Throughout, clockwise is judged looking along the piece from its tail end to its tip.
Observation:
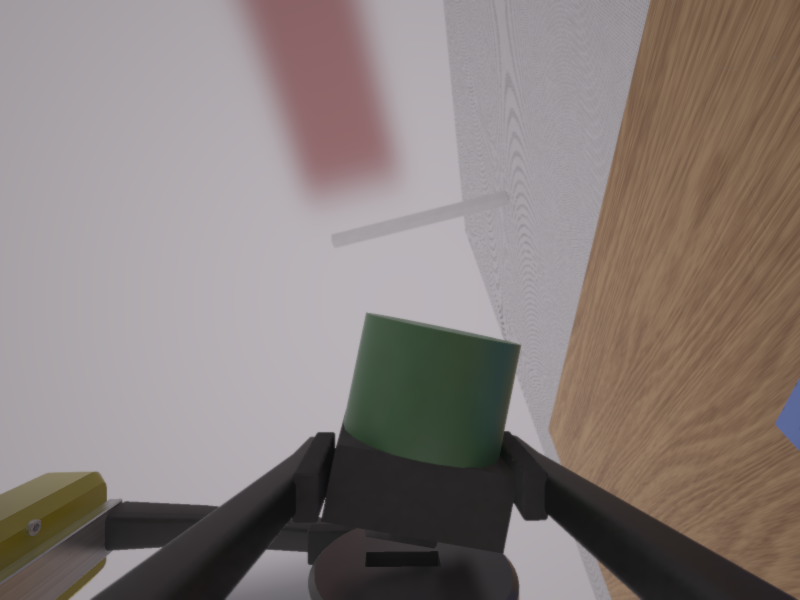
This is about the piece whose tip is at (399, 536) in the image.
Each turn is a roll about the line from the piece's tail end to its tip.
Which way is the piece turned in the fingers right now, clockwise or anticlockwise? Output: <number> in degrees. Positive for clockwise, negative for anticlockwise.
-2
